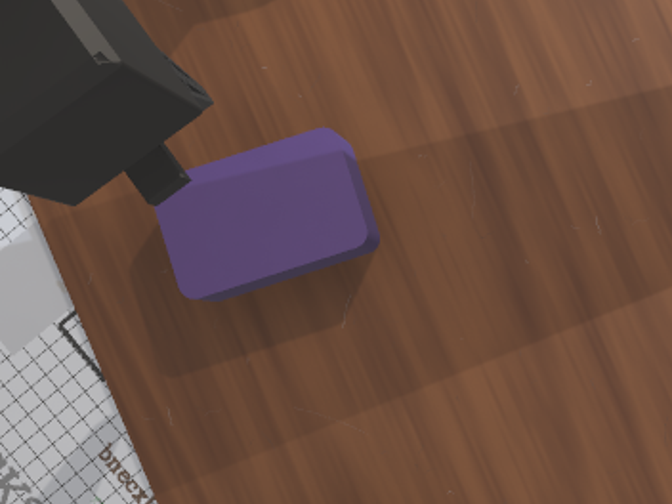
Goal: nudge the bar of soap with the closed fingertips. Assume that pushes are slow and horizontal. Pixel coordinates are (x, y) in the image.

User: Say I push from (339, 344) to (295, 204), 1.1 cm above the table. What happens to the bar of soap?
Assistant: It slides, and turns counterclockwise by about 30° (seen from above).

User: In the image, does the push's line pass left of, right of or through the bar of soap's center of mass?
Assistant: Right of it

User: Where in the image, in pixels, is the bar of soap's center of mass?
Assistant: (268, 216)

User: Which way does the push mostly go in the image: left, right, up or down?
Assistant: up
